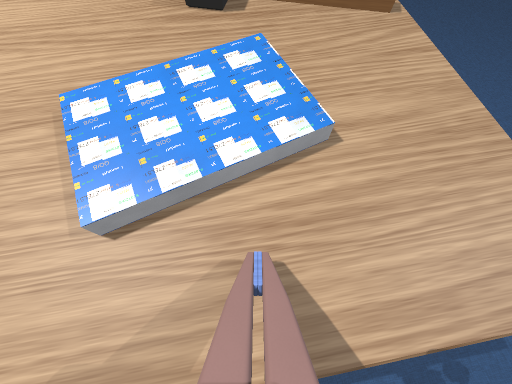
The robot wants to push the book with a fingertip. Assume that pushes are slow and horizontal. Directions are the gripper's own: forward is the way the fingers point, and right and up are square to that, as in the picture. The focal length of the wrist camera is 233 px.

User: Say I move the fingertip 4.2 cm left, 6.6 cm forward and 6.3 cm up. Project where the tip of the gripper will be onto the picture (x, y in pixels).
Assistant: [207, 146]

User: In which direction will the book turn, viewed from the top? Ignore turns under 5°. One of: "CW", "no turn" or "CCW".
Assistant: no turn
